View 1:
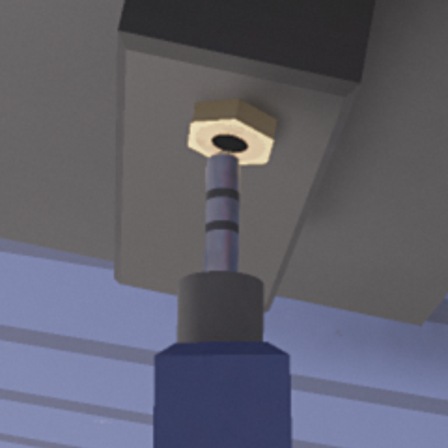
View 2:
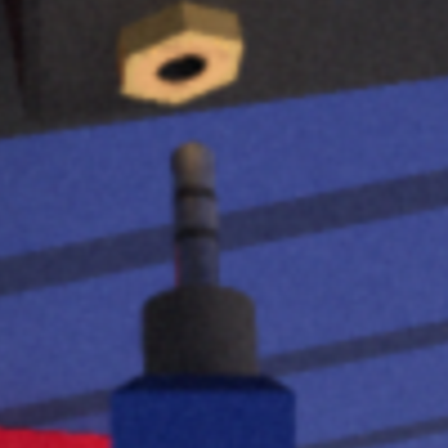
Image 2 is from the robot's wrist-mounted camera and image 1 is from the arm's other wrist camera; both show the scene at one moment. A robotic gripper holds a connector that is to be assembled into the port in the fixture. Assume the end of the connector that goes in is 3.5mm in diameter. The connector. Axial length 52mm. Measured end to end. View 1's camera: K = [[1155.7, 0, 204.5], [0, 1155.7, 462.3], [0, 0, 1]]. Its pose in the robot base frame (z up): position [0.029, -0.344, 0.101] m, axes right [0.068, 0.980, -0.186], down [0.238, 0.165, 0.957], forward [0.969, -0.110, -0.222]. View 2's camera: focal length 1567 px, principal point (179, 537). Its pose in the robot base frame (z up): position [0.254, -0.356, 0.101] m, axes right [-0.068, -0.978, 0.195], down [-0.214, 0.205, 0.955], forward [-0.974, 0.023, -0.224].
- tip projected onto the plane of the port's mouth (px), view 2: (181, 101)
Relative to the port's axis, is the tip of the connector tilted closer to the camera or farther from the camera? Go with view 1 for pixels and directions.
closer
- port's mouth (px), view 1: (229, 143)
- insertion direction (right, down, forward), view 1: [0.19, -0.96, 0.22]
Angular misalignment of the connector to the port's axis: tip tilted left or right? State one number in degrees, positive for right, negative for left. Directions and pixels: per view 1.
-9.8
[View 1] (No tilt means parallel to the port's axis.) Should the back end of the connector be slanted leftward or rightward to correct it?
It should be slanted leftward.
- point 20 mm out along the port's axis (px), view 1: (195, 312)
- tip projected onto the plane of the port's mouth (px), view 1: (231, 119)
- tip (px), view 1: (223, 156)
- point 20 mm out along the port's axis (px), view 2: (234, 306)
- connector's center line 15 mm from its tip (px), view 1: (220, 294)
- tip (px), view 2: (192, 149)
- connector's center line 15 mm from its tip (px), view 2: (198, 321)
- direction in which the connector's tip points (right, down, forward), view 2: [-0.03, -0.96, 0.29]
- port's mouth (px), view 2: (182, 68)
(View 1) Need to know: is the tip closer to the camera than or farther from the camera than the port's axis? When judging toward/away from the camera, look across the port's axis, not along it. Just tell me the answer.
closer
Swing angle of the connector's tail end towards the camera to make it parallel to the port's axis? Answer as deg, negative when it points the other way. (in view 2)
-4.8
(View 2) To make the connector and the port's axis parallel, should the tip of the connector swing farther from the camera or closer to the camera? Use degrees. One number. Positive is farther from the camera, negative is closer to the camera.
-4.8
